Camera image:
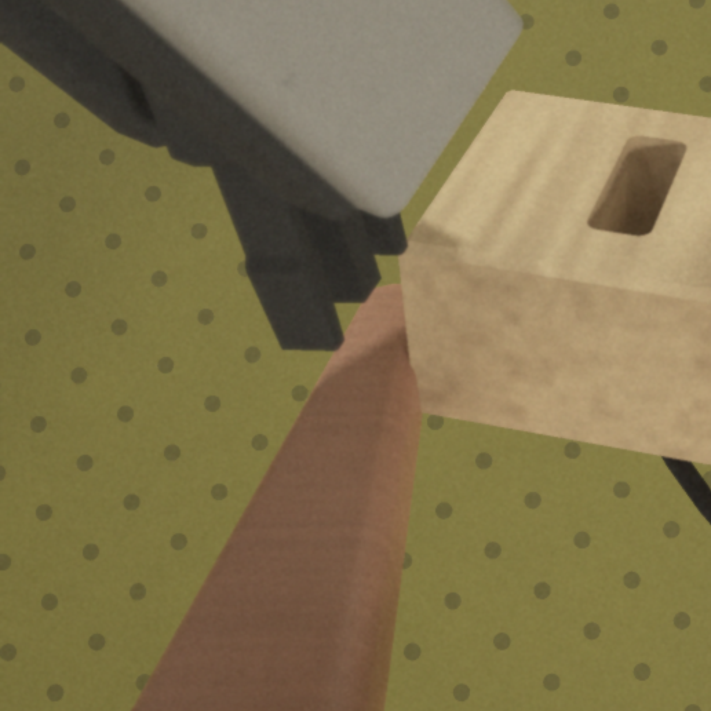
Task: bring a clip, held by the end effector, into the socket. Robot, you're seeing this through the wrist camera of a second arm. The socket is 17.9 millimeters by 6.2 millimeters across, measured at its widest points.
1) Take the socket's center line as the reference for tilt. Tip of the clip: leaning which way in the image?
Right
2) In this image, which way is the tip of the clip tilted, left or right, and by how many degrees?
Right, 9.5 degrees
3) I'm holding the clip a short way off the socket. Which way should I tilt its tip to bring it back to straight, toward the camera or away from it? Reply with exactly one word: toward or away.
away
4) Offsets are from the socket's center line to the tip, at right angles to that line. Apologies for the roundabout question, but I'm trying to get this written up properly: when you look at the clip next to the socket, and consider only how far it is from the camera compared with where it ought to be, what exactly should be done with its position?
Move it farther from the camera
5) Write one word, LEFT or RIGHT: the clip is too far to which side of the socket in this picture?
LEFT
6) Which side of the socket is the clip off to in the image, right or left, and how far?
Left, 25.9 mm
